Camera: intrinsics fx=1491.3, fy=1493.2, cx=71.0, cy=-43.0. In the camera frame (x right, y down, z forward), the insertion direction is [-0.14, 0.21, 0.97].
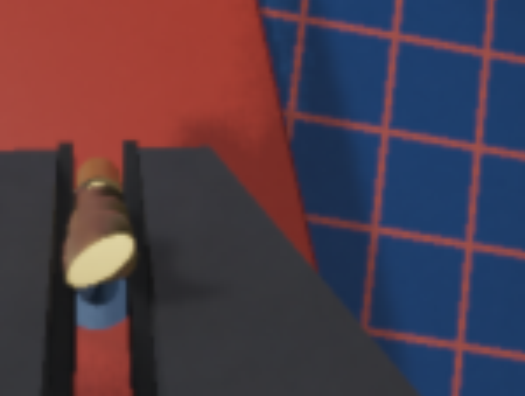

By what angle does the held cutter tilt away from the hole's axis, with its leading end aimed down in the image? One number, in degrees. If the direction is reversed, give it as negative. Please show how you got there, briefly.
Leading end at [98, 178]
50 mm back along its center line: [100, 248]
If it were straight, that would be at [255, 107]
The difference has a component of 141.0 px down in the image
At about 19.96 px/mm, that's 141.0 / 19.96 = 7.1 mm
Its rear end leans asin(7.1 / 50) = 8° that way, so its leading end points up in the image
Answer: -8
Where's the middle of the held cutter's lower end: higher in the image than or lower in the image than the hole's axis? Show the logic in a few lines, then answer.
Leading end at [98, 178], hole at [97, 283]
Gap along the axis ≈ 8.3 mm
Pushed straight in, it lands at [83, 184]
Its miss has a component of 98.1 px up in the image
Scale that way ≈ 11.52 px/mm
Offset = 98.1 / 11.52 = 8.5 mm
Answer: Higher
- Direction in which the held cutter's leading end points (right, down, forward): [0.02, 0.08, 1.00]
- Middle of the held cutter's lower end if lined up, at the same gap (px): [113, 282]
